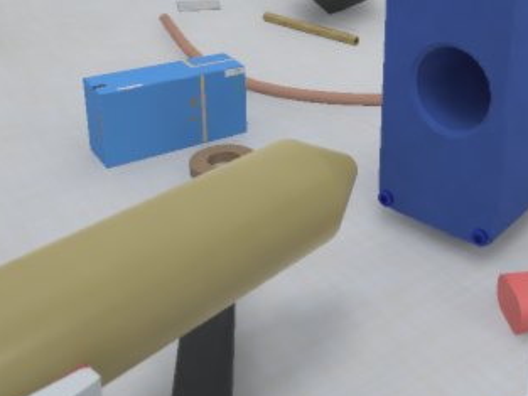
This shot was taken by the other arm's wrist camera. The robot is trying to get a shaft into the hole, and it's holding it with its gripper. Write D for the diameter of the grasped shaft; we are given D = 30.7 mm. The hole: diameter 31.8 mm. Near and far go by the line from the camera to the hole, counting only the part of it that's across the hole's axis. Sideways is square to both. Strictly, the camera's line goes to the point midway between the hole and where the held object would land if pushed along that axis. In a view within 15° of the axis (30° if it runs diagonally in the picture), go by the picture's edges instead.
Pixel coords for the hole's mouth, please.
(449, 90)

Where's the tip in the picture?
(346, 166)

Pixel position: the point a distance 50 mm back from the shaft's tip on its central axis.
(201, 246)

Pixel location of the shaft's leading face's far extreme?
(338, 171)

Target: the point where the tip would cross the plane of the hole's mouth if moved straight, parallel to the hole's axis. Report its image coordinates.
(455, 106)

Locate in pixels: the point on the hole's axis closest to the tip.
(339, 147)

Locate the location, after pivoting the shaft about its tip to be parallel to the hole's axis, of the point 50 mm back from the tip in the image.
(204, 246)

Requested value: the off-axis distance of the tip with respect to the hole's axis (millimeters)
5.9 mm
